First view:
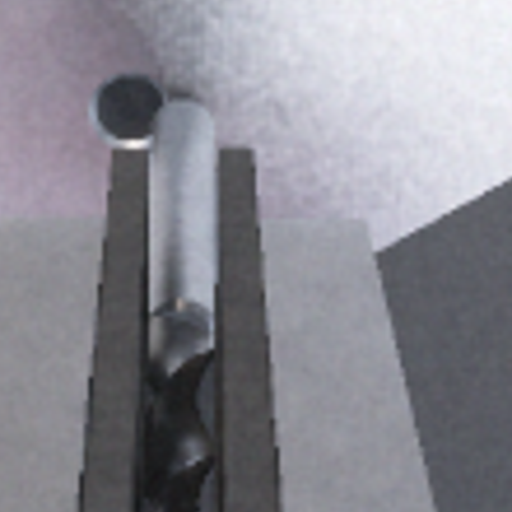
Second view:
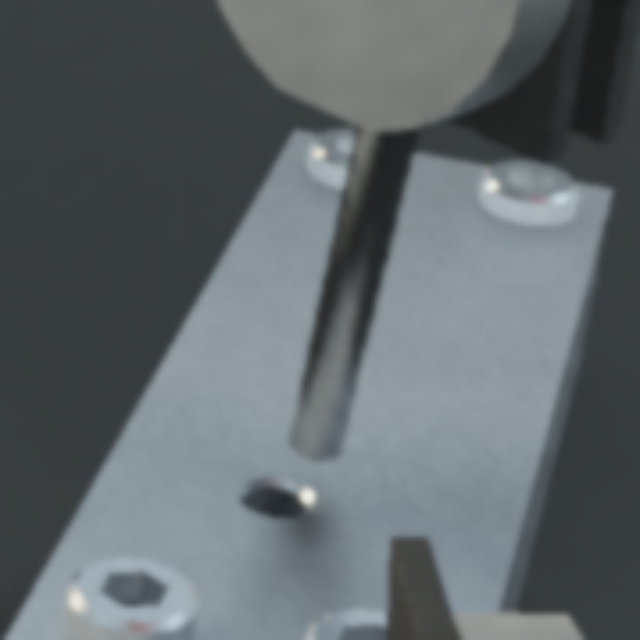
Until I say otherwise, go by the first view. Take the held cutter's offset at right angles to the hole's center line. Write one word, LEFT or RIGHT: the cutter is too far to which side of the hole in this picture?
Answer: RIGHT

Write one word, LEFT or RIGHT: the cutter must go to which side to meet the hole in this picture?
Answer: LEFT

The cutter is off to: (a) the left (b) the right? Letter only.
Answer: b

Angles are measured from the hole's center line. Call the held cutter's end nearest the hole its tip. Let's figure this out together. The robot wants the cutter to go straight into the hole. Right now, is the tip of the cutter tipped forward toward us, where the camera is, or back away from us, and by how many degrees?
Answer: Forward toward us, 5 degrees.

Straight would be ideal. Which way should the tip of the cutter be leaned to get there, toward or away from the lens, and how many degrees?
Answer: Away from the lens, 5°
